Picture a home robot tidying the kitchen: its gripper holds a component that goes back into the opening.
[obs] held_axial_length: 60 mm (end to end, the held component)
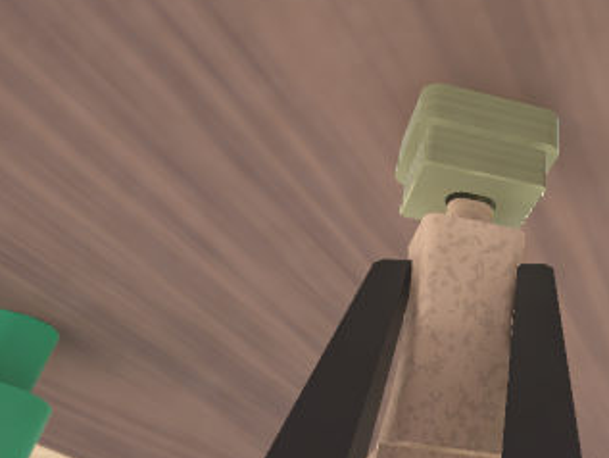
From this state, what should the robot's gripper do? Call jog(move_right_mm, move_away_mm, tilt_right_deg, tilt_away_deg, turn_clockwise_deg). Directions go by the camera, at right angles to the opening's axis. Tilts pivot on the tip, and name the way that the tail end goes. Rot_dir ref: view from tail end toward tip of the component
jog(0.0, 0.0, 0, 0, 0)

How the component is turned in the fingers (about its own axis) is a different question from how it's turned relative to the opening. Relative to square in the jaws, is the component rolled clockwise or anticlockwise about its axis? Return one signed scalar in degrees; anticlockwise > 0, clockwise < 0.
-20

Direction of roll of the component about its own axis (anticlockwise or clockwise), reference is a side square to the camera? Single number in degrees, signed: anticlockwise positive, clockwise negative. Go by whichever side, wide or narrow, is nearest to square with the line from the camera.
-13
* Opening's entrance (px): (470, 203)
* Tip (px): (470, 207)
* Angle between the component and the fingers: 27°
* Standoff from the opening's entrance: 0.7 mm
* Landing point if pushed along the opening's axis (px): (470, 203)
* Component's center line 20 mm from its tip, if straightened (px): (455, 338)
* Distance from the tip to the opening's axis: 0.0 mm
